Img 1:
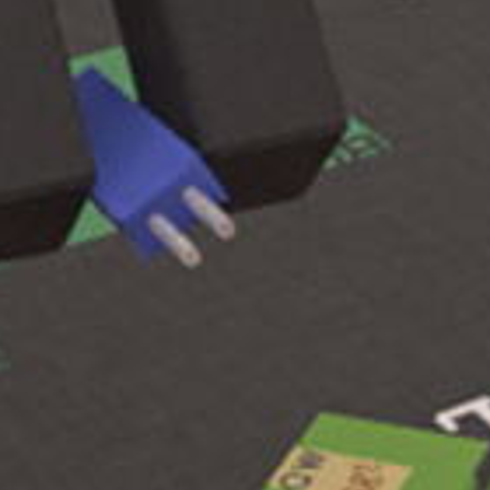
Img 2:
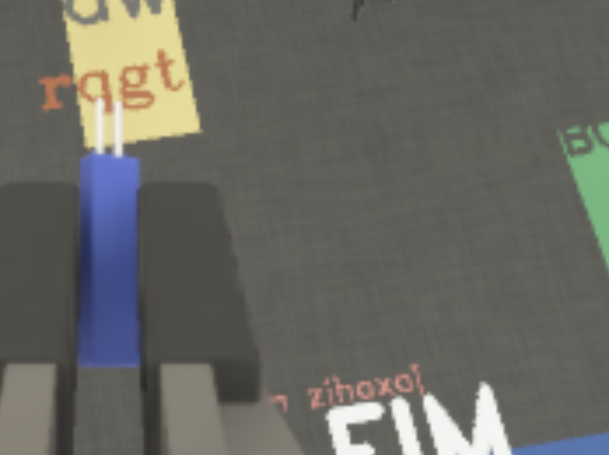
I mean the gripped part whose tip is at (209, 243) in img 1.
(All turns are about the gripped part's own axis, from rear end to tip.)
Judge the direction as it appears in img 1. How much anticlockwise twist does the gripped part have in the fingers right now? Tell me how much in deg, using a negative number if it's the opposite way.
28

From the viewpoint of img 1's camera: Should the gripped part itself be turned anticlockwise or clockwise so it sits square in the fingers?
Clockwise

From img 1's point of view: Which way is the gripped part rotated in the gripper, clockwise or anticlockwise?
Anticlockwise
